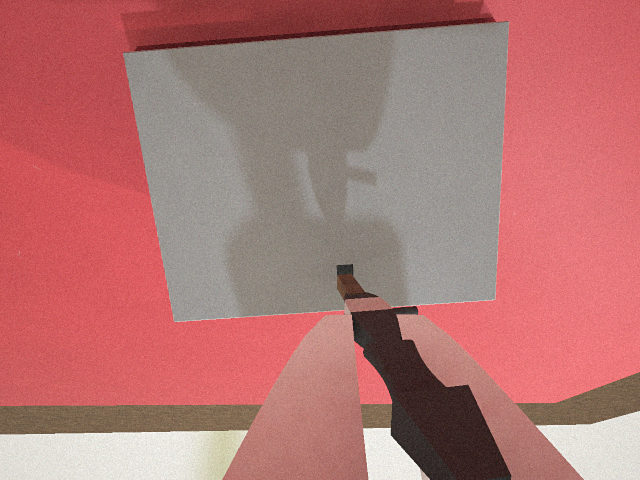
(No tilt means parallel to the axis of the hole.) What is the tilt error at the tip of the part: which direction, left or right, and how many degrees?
Left, 10°
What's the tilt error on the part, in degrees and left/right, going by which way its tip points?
10° left
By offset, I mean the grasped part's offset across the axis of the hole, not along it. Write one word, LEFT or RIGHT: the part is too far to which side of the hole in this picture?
LEFT
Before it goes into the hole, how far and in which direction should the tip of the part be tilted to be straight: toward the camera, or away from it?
2° away from the camera
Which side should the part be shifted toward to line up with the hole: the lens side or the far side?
the lens side
